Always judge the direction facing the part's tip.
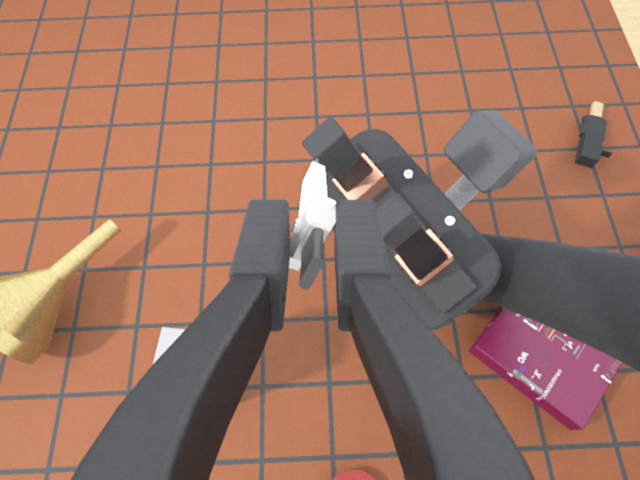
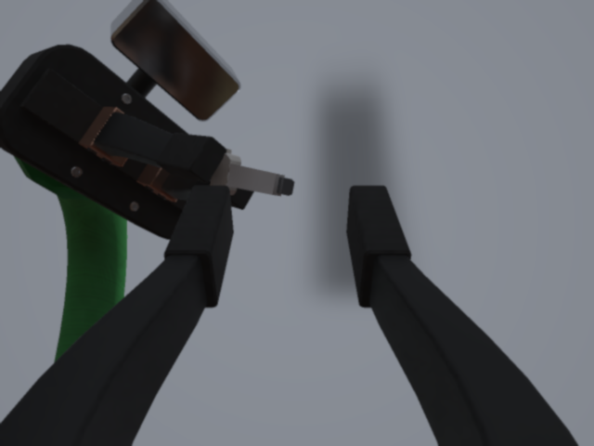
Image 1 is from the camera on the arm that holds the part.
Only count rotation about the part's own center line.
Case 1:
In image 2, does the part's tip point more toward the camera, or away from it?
Toward
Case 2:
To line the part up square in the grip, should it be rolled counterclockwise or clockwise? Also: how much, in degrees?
Clockwise, 24°
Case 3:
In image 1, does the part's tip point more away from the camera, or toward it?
Away
